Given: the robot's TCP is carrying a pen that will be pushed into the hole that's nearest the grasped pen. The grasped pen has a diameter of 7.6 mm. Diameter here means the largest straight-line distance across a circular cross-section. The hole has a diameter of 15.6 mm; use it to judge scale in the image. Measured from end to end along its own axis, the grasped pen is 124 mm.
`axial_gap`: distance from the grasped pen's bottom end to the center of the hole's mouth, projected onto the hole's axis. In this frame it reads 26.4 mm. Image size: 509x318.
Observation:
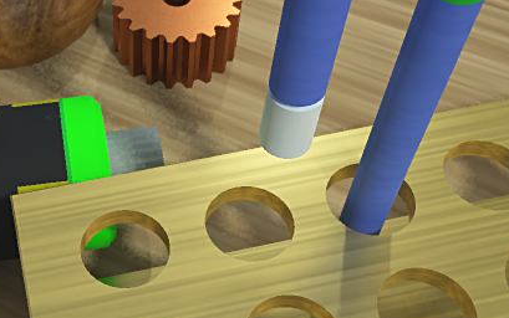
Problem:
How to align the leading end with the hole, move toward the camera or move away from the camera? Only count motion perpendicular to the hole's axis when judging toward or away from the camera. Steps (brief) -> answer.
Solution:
Leading end at (283, 142), hole at (249, 222)
Gap along the axis ≈ 26.4 mm
Pushed straight in, it lands at (262, 236)
Its miss has a component of 10.3 px toward the camera
Scale that way ≈ 4.84 px/mm
Offset = 10.3 / 4.84 = 2.1 mm
Answer: away
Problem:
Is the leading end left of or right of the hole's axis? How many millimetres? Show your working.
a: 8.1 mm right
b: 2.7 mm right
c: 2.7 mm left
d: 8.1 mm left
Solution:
Leading end at (283, 142), hole at (249, 222)
Gap along the axis ≈ 26.4 mm
Pushed straight in, it lands at (262, 236)
Its miss has a component of 15.7 px right
Scale that way ≈ 5.88 px/mm
Offset = 15.7 / 5.88 = 2.7 mm
Answer: b
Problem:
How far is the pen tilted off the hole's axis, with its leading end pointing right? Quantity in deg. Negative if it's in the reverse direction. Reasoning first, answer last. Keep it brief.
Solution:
Leading end at (283, 142)
20 mm back along its center line: (306, 44)
If it were straight, that would be at (306, 45)
The difference has a component of 0.9 px right
At about 8.12 px/mm, that's 0.9 / 8.12 = 0.1 mm
Its back end leans asin(0.1 / 20) = 0° that way
Answer: 0
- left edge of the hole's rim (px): (205, 213)
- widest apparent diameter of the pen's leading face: 39 px
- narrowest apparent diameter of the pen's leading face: 30 px
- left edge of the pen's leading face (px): (264, 138)
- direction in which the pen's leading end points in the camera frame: [0.04, 0.61, 0.79]
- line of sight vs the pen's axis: 39 degrees
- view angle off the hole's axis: 33 degrees
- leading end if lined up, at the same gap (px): (268, 127)
